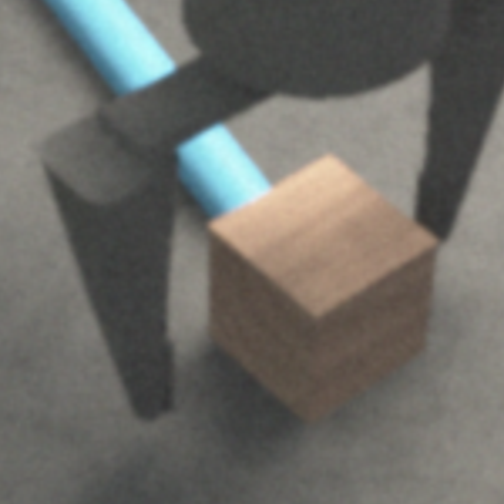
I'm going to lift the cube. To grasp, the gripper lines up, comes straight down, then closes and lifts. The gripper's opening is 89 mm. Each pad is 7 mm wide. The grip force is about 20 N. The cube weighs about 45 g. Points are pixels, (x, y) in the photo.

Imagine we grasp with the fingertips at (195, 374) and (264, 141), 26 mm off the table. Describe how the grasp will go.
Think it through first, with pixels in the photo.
Way in: clear.
The fingers overlap it by 17 mm from their tips.
They meet a corner or a slope.
That's too steep for friction to hold.
Answer: It slips out as the fingers close.
